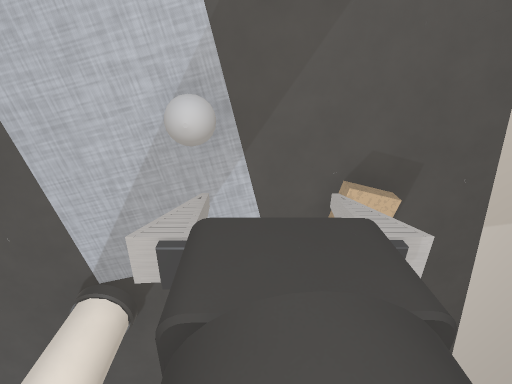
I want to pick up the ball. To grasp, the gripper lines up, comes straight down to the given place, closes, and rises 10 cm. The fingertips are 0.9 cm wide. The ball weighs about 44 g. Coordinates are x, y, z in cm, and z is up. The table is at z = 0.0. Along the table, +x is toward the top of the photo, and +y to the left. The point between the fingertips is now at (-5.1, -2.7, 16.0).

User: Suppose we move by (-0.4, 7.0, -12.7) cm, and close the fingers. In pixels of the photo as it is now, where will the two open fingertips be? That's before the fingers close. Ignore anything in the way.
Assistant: (157, 150) and (231, 150)

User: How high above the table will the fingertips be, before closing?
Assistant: 3.3 cm

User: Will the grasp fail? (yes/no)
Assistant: yes
